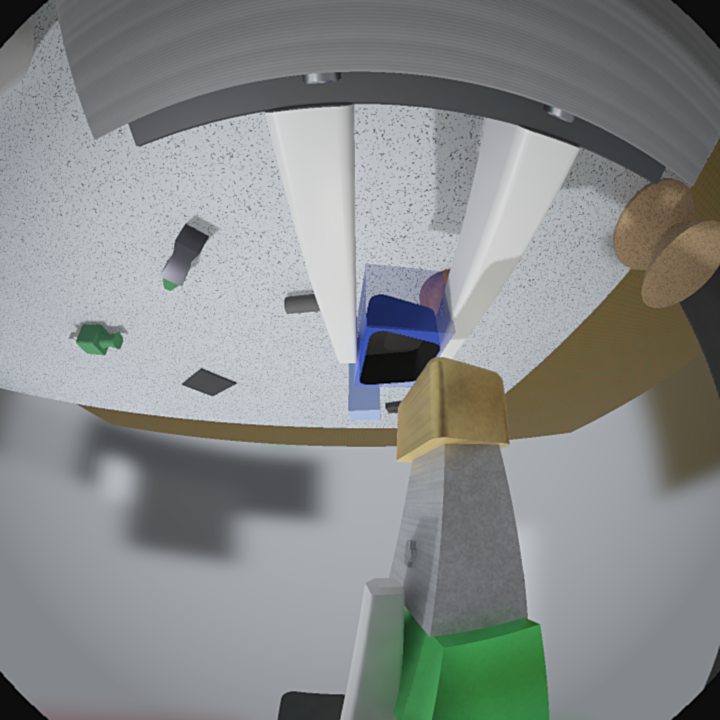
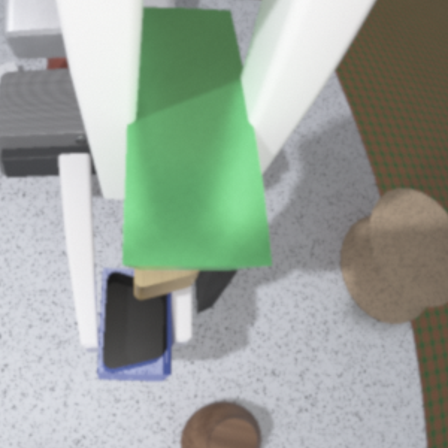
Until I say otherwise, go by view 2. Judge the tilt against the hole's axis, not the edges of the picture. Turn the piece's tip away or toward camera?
toward
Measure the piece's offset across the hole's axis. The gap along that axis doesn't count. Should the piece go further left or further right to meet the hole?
left
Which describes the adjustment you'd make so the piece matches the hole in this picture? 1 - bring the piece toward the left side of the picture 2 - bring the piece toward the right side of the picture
1
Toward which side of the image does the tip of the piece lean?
Right
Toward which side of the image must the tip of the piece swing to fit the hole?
Left
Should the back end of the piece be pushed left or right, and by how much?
Right, 3°
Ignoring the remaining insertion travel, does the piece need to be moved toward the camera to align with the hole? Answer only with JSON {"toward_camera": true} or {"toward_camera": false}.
{"toward_camera": true}
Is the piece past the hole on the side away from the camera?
Yes
